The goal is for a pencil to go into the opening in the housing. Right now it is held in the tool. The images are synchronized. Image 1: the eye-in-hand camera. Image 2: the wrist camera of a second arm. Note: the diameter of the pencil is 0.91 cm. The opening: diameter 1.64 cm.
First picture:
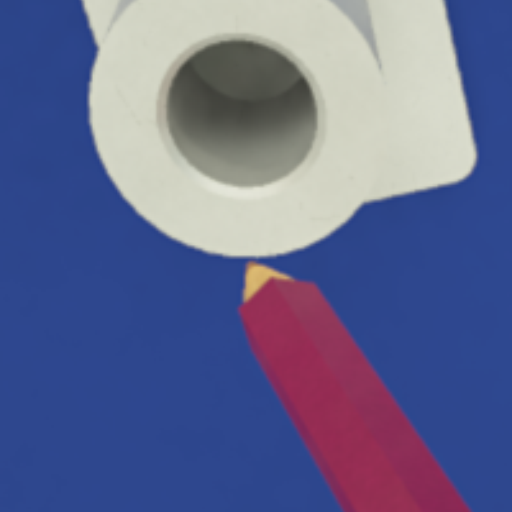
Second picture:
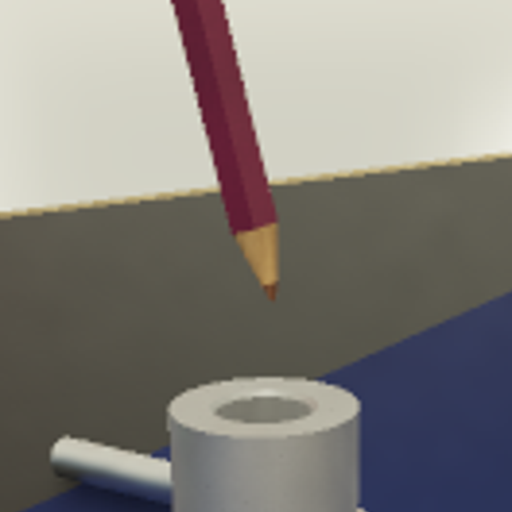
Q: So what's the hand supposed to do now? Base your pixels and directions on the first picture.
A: Tilt the pencil's back end 15° to the left, pivoting on its leading end. Move the pencil 11.2 mm toward the viewer. Then guide it straight in.
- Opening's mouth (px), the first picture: x=242, y=118
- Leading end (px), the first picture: x=251, y=265
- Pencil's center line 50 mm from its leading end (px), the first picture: x=404, y=511
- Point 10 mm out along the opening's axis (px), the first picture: x=240, y=145
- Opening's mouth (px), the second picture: x=264, y=406
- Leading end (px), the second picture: x=273, y=301
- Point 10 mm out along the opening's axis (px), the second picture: x=263, y=347
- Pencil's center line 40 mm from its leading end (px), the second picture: x=211, y=55
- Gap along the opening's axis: 14.7 mm
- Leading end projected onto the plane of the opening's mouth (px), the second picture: x=274, y=385
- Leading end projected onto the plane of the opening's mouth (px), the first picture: x=253, y=217
